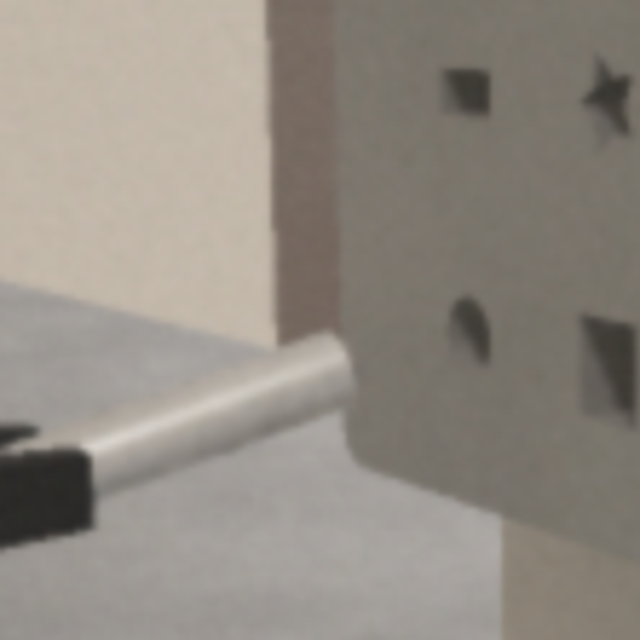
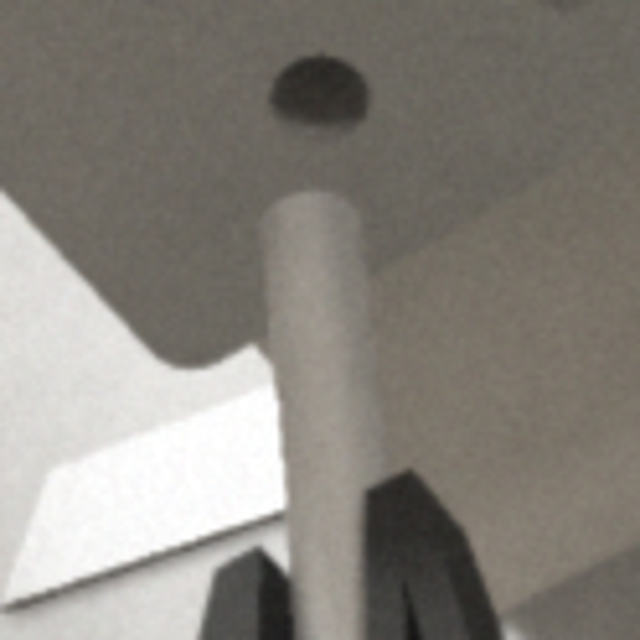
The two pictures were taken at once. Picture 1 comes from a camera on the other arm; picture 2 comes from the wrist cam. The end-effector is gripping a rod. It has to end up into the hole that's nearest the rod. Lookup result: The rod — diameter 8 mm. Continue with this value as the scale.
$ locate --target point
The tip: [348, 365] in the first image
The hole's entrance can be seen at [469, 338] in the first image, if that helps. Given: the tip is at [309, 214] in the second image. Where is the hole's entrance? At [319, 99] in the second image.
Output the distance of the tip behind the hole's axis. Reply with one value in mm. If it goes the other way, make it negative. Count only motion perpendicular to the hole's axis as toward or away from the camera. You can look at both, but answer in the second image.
3.0
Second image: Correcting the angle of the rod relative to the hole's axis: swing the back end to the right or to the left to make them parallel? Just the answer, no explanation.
Left
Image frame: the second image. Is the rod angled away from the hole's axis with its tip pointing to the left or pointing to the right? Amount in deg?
4 deg left
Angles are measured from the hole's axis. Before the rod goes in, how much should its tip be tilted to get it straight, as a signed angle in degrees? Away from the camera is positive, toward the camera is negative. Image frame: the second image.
+15°
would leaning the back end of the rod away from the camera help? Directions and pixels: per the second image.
no
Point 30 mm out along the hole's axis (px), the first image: [198, 365]
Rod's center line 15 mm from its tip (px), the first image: [211, 415]
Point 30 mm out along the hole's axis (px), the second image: [321, 314]
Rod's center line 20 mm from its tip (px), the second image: [330, 419]
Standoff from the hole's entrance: 12.6 mm
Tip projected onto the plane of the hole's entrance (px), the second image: [309, 130]
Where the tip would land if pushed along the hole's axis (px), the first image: [456, 354]
